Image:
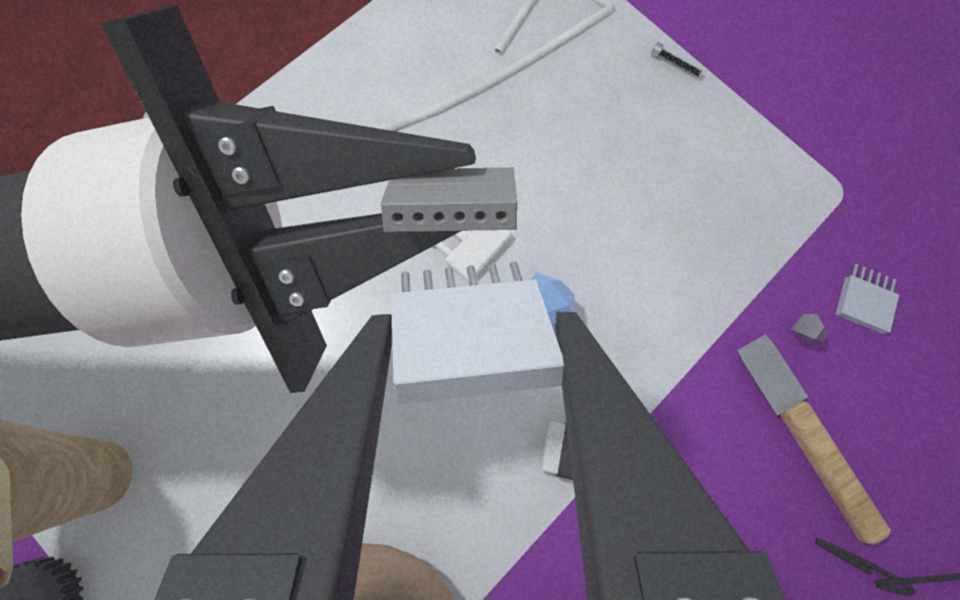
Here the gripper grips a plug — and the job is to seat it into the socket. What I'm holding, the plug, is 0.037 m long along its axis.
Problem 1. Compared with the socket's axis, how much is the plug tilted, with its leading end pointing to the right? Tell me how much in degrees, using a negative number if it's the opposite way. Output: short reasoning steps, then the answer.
Leading end at (459, 269)
30 mm back along its center line: (476, 360)
If it were straight, that would be at (453, 350)
The difference has a component of 23.9 px to the right
At about 5.2 px/mm, that's 23.9 / 5.2 = 4.6 mm
Its tail end leans asin(4.6 / 30) = 9° that way, so its leading end points to the left
Final answer: -9
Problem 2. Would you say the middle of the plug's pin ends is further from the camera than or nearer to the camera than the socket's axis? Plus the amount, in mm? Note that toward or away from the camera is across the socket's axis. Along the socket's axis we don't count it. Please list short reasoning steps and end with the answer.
Leading end at (459, 269), socket at (449, 217)
Gap along the axis ≈ 13.1 mm
Pushed straight in, it lands at (461, 243)
Its miss has a component of 24.1 px further from the camera
Scale that way ≈ 3.6 px/mm
Offset = 24.1 / 3.6 = 6.7 mm
Final answer: 6.7 mm further
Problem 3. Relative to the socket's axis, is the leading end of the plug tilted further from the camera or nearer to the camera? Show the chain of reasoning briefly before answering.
Leading end at (459, 269)
30 mm back along its center line: (476, 360)
If it were straight, that would be at (453, 350)
The difference has a component of 9.6 px further from the camera
At about 4.06 px/mm, that's 9.6 / 4.06 = 2.4 mm
Its tail end leans asin(2.4 / 30) = 5° that way, so its leading end points nearer to the camera
Final answer: Nearer
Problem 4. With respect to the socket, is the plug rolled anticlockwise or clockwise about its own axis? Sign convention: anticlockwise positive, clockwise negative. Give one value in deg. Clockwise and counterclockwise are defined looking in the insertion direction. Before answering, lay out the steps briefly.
Across its leading end, its midline runs from (402, 274) to (516, 264)
Matched to the socket, that would run from (402, 274) to (516, 264)
So it's rolled about 0°
Final answer: 0
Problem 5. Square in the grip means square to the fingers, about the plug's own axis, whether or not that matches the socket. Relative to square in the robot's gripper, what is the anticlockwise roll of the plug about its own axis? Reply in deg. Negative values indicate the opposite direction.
0
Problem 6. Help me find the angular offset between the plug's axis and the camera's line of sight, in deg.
37
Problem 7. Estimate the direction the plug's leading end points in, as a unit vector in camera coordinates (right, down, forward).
[-0.13, -0.63, 0.77]
